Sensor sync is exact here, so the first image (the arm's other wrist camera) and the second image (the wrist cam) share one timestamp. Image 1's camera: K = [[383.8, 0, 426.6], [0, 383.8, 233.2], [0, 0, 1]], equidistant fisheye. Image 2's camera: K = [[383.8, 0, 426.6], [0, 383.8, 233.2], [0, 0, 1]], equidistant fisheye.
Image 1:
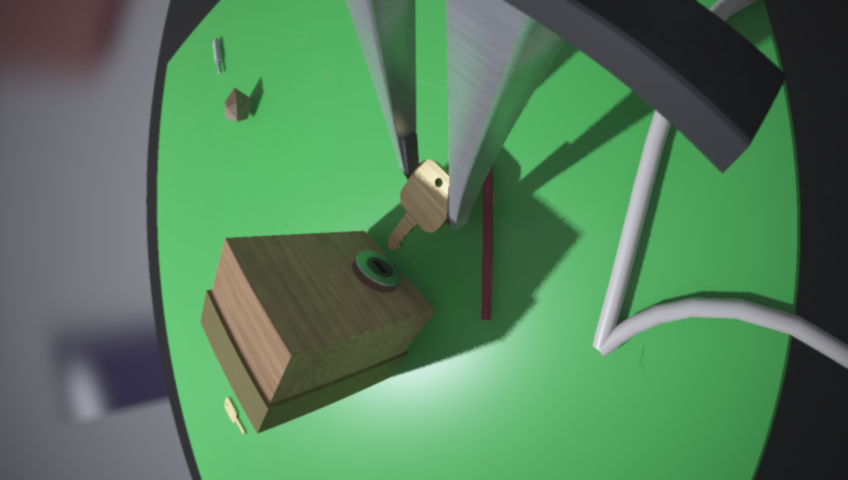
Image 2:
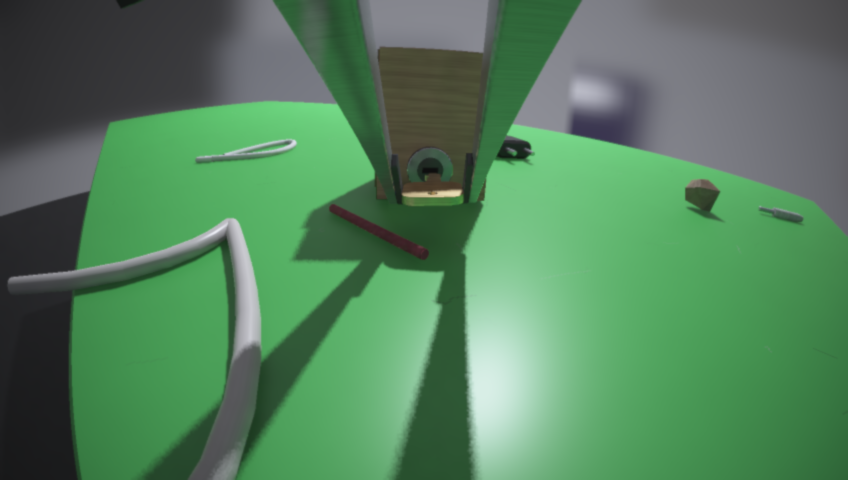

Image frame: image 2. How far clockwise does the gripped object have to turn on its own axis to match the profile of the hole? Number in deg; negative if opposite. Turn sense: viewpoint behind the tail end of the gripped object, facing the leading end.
+3.8
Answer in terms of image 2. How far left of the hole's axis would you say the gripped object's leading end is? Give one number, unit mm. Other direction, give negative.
+0.3
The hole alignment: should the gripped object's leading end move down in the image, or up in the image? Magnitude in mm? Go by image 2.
0.0 mm
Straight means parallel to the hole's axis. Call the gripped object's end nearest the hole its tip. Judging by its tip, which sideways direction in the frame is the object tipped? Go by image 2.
Right
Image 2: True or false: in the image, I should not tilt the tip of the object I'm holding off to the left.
False
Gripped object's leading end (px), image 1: [391, 248]
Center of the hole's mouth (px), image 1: [379, 267]
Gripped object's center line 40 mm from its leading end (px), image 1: [443, 178]
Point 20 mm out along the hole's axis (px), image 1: [400, 232]
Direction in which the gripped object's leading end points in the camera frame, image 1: [-0.55, 0.70, 0.46]
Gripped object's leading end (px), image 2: [432, 175]
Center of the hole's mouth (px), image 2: [430, 170]
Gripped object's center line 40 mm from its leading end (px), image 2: [432, 199]
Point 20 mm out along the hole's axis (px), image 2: [435, 180]
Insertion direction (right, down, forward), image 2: [-0.10, -0.38, 0.92]
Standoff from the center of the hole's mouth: 11.5 mm
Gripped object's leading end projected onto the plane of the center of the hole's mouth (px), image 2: [429, 170]
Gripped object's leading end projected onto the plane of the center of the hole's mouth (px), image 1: [380, 267]
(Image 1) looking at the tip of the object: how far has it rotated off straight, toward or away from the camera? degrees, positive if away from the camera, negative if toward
+3.9°
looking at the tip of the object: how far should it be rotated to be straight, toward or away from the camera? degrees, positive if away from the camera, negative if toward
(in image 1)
-3.9°
